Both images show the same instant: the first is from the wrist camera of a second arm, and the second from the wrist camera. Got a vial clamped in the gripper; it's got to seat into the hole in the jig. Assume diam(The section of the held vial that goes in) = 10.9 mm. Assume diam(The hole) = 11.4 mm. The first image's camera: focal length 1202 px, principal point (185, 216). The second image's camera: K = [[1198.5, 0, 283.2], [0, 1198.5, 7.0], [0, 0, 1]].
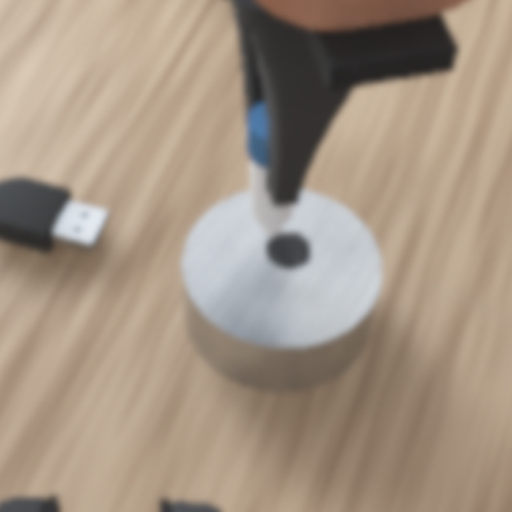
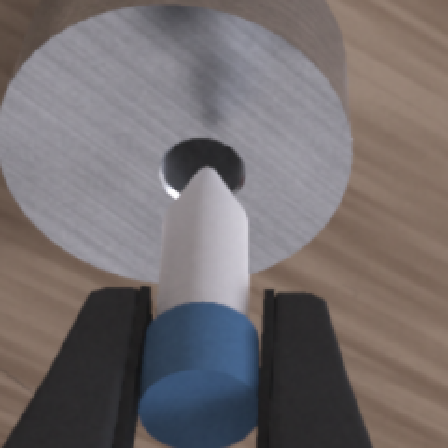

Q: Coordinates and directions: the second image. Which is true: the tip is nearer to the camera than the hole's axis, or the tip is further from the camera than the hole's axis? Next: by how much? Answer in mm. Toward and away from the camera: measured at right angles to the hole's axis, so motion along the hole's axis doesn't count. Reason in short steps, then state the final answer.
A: The second image: tip at (207, 175), hole at (202, 172)
The first image: tip at (270, 233), hole at (289, 249)
Let g be the gap along the axis, d the offset away from the second image's camera, and s the offset to the right in the second image
s ≈ 0.7 mm
In the second image it looks 0.3 mm out along the axis: 0.64 g + 0.77 d = 0.3
In the first image it looks -4.9 mm across the axis (right is positive): 0.97 d - 0.23 s = -4.9
Solving: g = 6.3 mm, d = -4.9 mm
Final answer: Nearer, 4.9 mm
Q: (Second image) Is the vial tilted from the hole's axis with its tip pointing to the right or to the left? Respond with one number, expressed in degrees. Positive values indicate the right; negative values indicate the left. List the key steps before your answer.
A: Tip at (207, 175)
30 mm back along its center line: (201, 345)
If it were straight, that would be at (189, 345)
The difference has a component of 11.8 px to the right
At about 8.82 px/mm, that's 11.8 / 8.82 = 1.3 mm
Its back end leans asin(1.3 / 30) = 2° that way, so its tip points to the left
Final answer: -2
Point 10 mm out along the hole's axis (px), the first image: (291, 225)
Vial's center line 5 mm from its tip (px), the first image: (271, 220)
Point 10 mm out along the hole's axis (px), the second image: (197, 220)
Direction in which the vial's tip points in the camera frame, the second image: [-0.03, -0.52, 0.85]
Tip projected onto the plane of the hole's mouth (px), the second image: (210, 145)
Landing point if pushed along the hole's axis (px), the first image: (269, 249)
